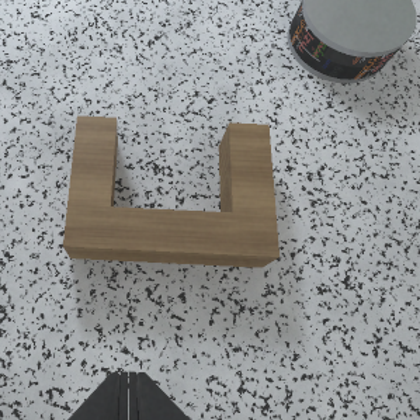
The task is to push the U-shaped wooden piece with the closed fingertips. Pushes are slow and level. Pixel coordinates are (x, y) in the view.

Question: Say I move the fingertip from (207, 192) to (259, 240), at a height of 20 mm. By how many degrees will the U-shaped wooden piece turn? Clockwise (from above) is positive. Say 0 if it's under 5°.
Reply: 14
